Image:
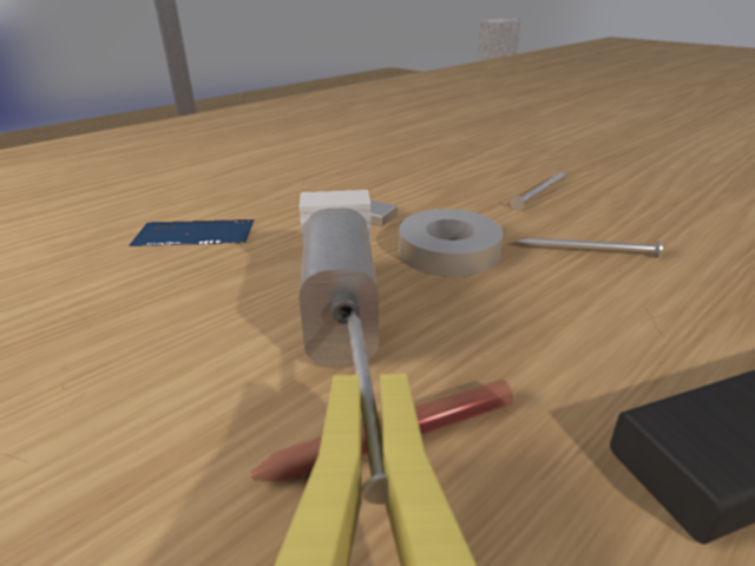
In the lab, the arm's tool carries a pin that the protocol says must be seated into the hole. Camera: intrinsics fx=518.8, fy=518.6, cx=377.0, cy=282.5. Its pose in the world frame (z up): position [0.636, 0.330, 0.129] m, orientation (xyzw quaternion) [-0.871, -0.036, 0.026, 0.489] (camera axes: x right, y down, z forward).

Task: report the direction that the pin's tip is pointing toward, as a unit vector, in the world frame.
[-0.22, 0.98, 0.00]

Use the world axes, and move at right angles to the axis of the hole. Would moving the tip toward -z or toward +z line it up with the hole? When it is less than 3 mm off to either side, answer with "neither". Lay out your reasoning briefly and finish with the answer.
Move to the right ≈ -2.4 mm, along [0.99, 0.17, 0.02]
Move further from the camera ≈ 1.0 mm, along [0.02, 0.00, -1.00]
z: -2.4 × 0.02 + 1.0 × -1.0 = -1.0 mm
Final answer: neither

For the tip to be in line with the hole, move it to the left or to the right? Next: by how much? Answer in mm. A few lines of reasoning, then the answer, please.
Tip at (352, 312), hole at (345, 313)
Gap along the axis ≈ 1.1 mm
Pushed straight in, it lands at (352, 310)
Its miss has a component of 7.0 px to the right
Scale that way ≈ 2.98 px/mm
Offset = 7.0 / 2.98 = 2.3 mm
Final answer: left, 2.3 mm

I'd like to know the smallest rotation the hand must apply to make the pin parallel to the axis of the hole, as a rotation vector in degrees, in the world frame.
[0, 0, -3]

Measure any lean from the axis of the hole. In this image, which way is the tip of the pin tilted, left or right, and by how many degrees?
Left, 3 degrees

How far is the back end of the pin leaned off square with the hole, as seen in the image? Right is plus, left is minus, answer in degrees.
3°

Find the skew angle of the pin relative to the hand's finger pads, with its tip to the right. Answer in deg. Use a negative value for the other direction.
-6

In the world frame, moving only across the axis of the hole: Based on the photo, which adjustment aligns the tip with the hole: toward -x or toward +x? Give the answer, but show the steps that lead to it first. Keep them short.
Move to the right ≈ -2.4 mm, along [0.99, 0.17, 0.02]
Move further from the camera ≈ 1.0 mm, along [0.02, 0.00, -1.00]
x: -2.4 × 0.99 + 1.0 × 0.02 = -2.4 mm
Final answer: -x

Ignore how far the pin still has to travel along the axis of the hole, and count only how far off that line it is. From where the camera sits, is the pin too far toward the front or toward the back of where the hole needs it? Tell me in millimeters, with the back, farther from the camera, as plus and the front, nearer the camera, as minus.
-1.0 mm

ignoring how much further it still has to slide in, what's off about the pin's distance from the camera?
it's too close

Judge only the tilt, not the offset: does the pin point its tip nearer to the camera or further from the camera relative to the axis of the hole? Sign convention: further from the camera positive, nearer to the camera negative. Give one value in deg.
0

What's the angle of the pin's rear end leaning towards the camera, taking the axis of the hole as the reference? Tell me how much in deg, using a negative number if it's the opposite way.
0

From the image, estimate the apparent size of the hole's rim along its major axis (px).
14 px

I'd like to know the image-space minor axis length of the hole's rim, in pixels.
11 px

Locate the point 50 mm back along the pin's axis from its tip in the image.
(371, 422)

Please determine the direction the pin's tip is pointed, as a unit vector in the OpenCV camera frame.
[-0.13, -0.51, 0.85]

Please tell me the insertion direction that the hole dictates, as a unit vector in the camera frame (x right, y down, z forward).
[-0.08, -0.52, 0.85]

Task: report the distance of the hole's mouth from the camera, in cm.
17.5 cm

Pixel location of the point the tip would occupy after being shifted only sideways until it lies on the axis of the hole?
(345, 315)
